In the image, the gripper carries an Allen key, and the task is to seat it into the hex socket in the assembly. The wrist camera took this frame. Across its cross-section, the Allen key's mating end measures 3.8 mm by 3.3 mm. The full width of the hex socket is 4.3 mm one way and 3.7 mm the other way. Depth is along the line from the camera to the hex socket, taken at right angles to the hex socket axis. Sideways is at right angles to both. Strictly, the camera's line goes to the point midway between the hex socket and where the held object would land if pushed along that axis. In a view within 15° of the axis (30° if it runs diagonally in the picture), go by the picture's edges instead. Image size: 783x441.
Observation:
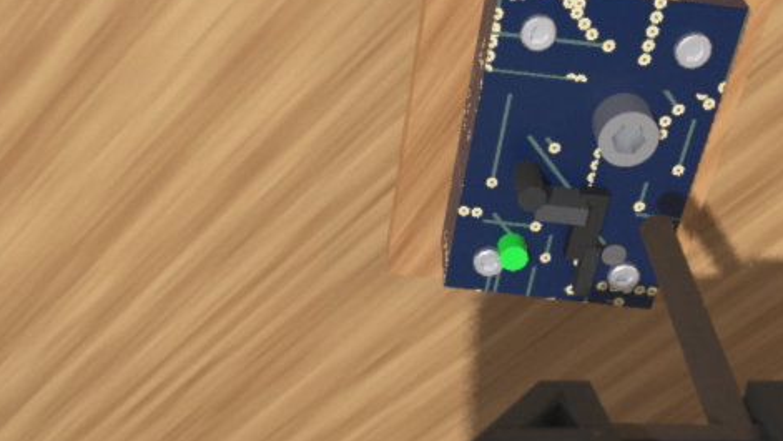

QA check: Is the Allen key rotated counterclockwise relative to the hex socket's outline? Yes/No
Yes

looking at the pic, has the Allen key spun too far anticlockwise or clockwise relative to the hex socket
anticlockwise

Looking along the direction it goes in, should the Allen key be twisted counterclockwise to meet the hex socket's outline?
No.

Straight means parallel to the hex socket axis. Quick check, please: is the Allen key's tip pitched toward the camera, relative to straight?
Yes

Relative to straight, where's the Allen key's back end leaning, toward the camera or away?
It's leaning away from the camera.
